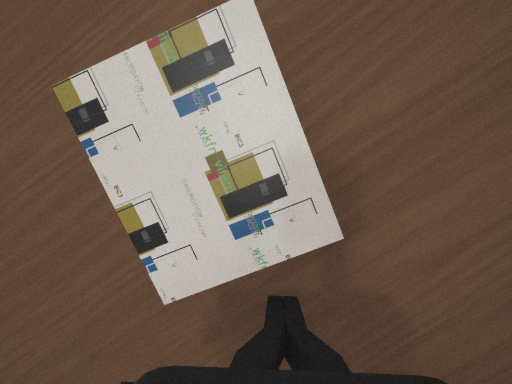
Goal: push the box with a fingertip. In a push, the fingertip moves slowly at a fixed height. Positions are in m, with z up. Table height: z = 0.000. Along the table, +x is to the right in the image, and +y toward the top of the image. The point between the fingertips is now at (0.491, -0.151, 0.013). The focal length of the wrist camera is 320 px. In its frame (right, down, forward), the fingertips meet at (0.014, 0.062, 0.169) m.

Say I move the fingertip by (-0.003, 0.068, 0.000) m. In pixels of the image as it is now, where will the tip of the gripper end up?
(278, 182)

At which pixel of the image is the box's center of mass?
(212, 158)

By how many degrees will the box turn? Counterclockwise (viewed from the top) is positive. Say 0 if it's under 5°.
17
